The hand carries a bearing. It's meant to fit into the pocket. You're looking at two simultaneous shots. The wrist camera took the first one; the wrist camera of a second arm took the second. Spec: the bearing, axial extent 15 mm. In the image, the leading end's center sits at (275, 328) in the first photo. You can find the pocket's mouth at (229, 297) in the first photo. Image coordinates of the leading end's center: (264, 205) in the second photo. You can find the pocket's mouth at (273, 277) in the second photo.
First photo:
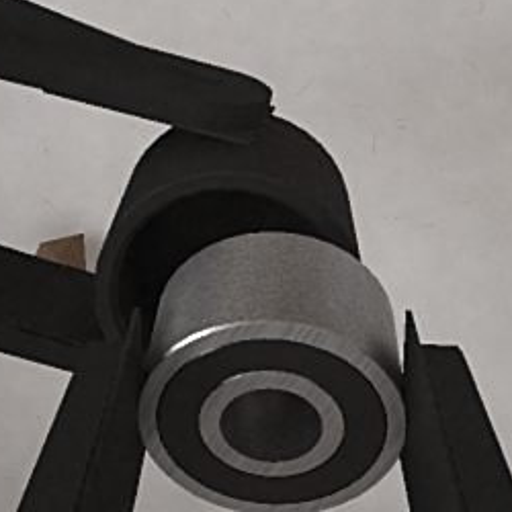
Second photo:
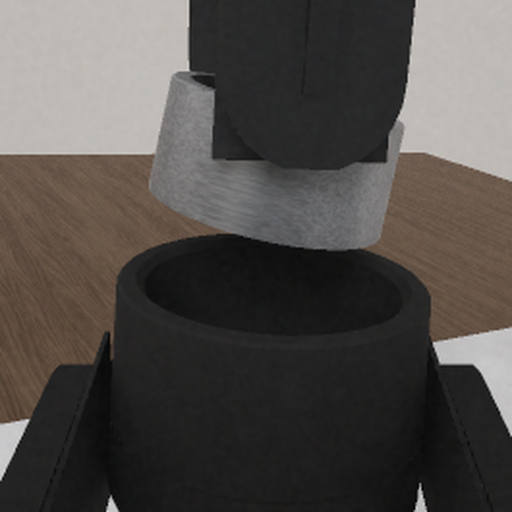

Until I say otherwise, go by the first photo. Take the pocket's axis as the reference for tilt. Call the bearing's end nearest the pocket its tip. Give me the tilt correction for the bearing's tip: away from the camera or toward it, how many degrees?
Away from the camera, 9°
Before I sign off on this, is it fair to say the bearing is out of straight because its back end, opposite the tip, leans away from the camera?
Yes
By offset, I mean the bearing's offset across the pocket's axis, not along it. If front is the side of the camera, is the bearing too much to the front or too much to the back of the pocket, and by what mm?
Too much to the front, 0.7 mm.
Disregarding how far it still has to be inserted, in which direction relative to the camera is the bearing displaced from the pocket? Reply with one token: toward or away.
toward
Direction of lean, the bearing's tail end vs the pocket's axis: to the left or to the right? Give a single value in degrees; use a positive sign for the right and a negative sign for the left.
-1
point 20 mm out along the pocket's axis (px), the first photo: (219, 399)
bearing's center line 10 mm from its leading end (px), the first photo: (272, 391)
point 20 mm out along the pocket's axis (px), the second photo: (283, 117)
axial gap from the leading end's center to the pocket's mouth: 7.3 mm
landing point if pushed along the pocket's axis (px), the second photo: (261, 260)
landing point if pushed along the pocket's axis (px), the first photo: (275, 295)
